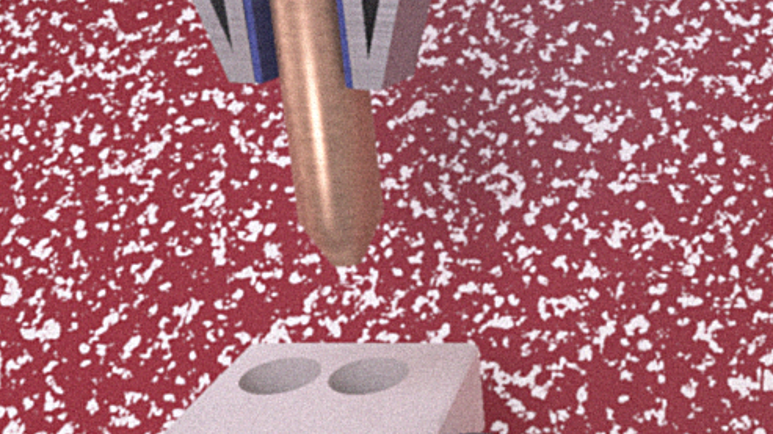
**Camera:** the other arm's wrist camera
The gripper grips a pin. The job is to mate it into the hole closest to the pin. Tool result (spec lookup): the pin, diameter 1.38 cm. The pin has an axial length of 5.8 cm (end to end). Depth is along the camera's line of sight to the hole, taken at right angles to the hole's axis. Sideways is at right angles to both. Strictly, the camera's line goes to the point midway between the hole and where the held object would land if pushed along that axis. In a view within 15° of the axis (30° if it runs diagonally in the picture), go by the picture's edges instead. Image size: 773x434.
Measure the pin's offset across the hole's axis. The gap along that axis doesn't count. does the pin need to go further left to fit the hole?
no
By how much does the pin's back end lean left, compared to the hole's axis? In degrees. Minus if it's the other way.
0
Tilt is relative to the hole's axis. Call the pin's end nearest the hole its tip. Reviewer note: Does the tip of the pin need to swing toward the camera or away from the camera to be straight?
The tip needs to swing 5° away from the camera.
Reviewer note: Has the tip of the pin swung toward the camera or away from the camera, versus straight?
The tip has swung 5° toward the camera.
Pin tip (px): (347, 262)
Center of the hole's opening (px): (368, 375)
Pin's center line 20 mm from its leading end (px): (333, 149)
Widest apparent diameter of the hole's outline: 82 px
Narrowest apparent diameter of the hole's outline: 35 px
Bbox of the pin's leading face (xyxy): [332, 258, 362, 267]
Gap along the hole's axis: 23.1 mm
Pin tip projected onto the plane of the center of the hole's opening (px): (361, 382)
